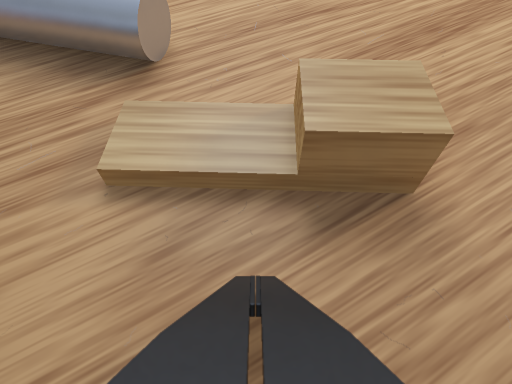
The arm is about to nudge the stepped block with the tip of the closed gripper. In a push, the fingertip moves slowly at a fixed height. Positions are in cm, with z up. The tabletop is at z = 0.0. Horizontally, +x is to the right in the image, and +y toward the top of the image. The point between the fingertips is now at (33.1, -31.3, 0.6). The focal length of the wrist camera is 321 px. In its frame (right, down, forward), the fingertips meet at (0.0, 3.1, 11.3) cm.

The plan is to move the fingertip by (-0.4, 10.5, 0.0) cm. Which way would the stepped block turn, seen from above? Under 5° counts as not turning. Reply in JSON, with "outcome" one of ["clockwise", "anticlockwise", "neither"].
{"outcome": "clockwise"}
